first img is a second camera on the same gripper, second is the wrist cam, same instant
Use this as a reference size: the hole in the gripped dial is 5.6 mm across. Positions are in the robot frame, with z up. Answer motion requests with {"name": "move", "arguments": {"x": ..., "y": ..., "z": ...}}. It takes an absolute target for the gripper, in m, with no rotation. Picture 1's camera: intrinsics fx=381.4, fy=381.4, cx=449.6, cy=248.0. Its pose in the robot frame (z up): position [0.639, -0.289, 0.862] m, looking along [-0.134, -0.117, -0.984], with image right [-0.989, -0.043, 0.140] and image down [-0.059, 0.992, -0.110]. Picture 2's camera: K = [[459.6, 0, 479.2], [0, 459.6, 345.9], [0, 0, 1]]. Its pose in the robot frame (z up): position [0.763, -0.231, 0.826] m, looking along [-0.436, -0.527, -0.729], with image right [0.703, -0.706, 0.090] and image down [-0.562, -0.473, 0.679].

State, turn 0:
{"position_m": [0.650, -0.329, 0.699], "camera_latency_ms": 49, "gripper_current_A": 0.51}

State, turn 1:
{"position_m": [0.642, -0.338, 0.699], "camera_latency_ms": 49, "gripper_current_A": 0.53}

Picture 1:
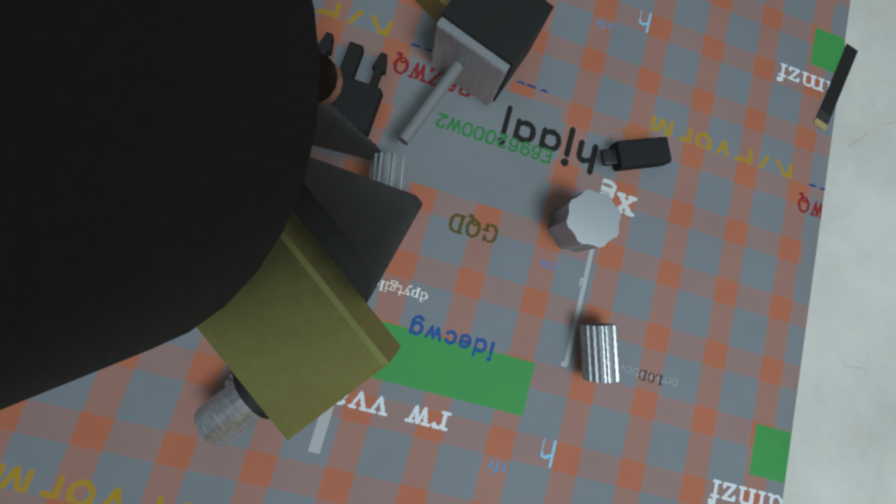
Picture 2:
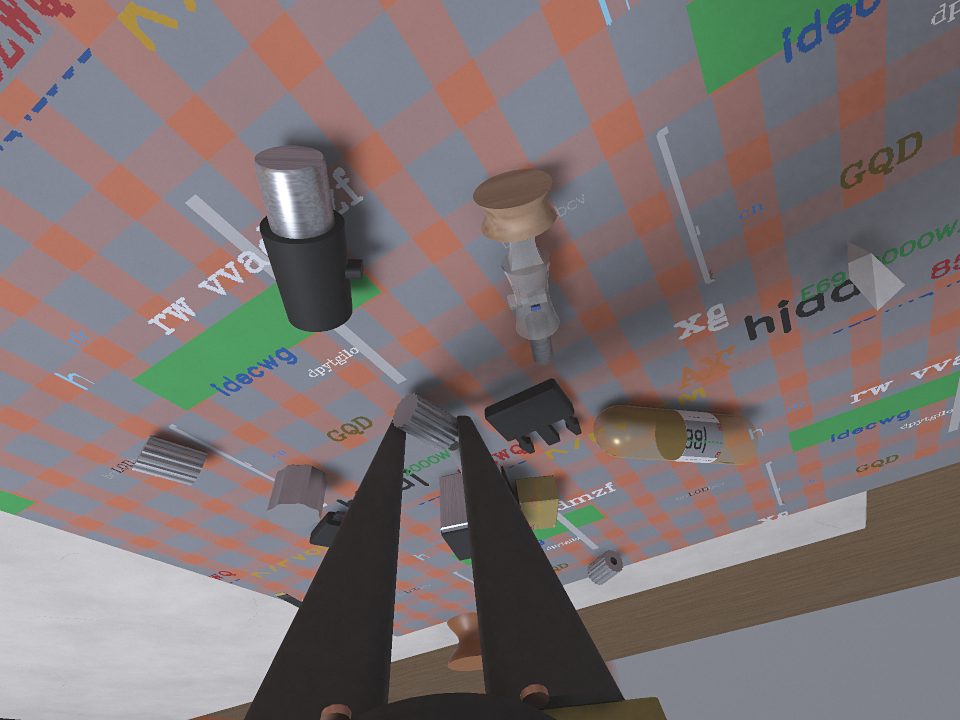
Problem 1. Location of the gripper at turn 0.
[0.650, -0.329, 0.699]
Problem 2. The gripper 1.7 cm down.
{"name": "move", "arguments": {"x": 0.642, "y": -0.338, "z": 0.682}}
